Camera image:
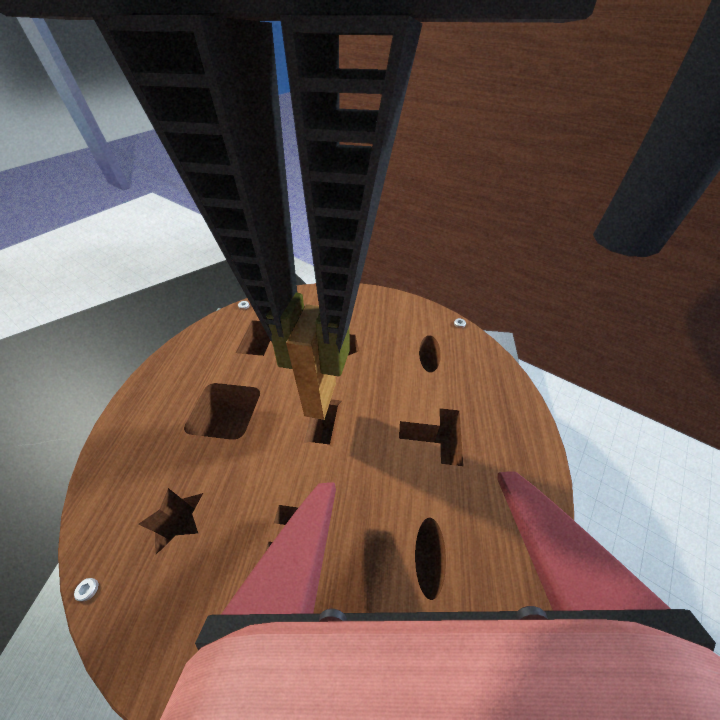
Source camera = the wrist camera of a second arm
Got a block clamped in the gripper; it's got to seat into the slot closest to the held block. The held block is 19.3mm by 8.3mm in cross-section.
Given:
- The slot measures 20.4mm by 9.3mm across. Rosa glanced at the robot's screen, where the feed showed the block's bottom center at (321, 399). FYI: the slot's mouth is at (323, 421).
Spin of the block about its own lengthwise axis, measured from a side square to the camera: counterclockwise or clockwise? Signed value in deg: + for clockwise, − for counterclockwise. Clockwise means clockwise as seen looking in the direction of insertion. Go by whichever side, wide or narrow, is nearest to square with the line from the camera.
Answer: 23.8
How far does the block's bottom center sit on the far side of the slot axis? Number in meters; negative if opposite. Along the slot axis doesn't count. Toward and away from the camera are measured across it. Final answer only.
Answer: 0.001
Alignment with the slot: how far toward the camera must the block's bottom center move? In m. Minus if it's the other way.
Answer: 0.001
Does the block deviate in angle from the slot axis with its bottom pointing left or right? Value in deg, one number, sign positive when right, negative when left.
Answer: -0.2
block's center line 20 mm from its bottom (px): (315, 368)
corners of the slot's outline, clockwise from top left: (318, 401), (337, 403), (329, 442), (308, 440)
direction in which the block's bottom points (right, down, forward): [0.01, 0.67, 0.74]
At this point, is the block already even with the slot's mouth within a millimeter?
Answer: no
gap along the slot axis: 0.016 m
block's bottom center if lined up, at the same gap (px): (320, 402)
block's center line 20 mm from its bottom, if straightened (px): (315, 369)
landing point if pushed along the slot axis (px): (324, 418)
